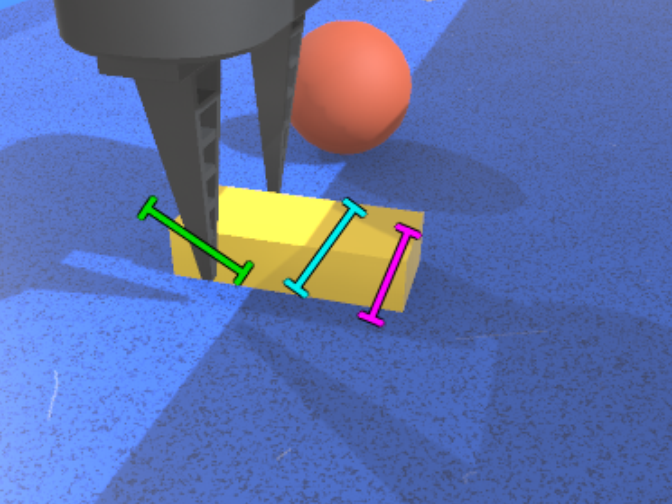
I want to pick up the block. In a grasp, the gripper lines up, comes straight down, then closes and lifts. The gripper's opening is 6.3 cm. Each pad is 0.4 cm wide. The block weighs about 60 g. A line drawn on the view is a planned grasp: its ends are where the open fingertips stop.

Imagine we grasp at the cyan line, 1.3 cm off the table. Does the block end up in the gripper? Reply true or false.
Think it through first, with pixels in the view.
Open fingertips: [296, 288] and [354, 207]
Way in: clear.
The fingers overlap it by 0.8 cm from their tips.
Width at the pads: 3.6 cm
Once gripped, the pads press on it head-on.
Weight: about 60 g
Center of mass: [299, 243], 1.2 cm horizontally from the middle of where it's gripped
The pads can hold that.
Answer: true
